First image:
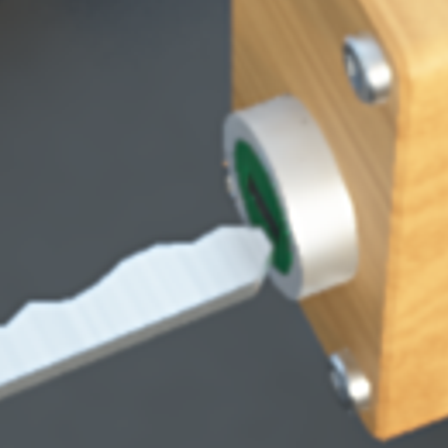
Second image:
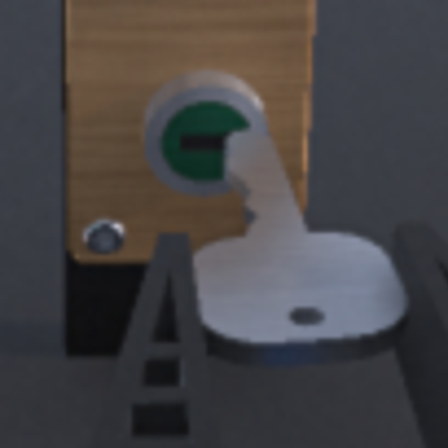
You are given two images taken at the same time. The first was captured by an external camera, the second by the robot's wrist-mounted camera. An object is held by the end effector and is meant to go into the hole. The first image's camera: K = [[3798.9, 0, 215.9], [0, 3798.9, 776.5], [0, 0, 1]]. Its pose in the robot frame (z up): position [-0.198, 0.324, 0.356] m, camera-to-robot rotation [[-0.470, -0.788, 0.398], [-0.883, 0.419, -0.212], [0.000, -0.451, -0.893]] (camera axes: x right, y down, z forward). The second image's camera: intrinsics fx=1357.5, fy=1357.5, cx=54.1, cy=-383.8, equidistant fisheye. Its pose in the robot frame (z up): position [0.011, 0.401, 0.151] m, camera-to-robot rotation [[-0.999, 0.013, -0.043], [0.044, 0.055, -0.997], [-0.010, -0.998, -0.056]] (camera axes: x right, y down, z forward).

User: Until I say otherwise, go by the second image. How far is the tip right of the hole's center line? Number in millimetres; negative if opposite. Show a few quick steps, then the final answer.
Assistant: Tip at (242, 138), hole at (206, 142)
Gap along the axis ≈ 1.9 mm
Pushed straight in, it lands at (241, 132)
Its miss has a component of 35.9 px right
Scale that way ≈ 7.0 px/mm
Offset = 35.9 / 7.0 = 5.1 mm
Answer: 5.1
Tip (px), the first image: (266, 245)
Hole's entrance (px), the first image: (262, 207)
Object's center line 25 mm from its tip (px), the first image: (18, 345)
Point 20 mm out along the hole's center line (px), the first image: (64, 279)
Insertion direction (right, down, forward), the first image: [0.91, -0.36, 0.18]
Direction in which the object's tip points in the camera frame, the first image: [0.90, -0.39, 0.20]
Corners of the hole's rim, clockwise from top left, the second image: (179, 133), (234, 132), (233, 150), (179, 151)
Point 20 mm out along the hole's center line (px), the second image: (218, 206)
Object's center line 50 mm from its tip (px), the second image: (304, 325)
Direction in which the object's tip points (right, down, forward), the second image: [-0.01, -0.06, 1.00]
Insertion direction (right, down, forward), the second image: [0.03, -0.06, 1.00]
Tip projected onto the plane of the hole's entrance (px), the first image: (285, 238)
